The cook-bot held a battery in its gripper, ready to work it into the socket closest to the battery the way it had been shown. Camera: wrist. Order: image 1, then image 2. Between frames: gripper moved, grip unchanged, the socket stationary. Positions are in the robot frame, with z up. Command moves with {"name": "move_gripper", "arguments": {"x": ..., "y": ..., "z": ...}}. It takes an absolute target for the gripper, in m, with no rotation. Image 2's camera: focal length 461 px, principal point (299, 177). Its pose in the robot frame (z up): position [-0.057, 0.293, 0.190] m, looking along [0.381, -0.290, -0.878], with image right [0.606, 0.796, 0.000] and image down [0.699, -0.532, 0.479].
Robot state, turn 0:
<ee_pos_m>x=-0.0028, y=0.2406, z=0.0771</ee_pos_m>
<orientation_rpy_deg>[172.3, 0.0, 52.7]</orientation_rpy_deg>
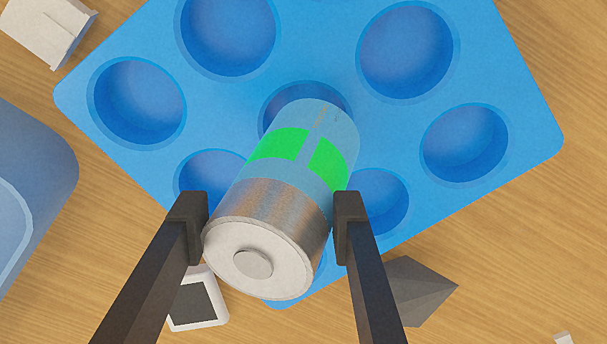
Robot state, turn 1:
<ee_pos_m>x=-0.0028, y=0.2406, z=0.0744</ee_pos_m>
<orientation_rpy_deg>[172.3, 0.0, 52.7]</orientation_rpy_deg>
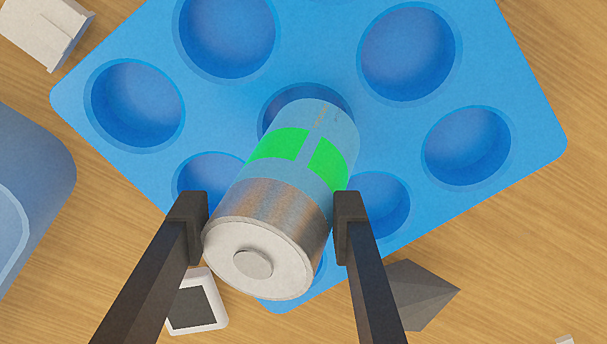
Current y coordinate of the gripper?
0.2406 m

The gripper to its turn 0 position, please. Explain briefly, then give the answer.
Now at x=-0.0028, y=0.2406, z=0.0744
Move by x=0.0000, y=0.0000, z=0.0027
x: -0.0028 + 0.0000 = -0.0028
y: 0.2406 + 0.0000 = 0.2406
z: 0.0744 + 0.0027 = 0.0771
=> {"name": "move_gripper", "arguments": {"x": -0.0028, "y": 0.2406, "z": 0.0771}}

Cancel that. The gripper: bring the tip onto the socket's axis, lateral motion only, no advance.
{"name": "move_gripper", "arguments": {"x": -0.0040, "y": 0.2371, "z": 0.0744}}
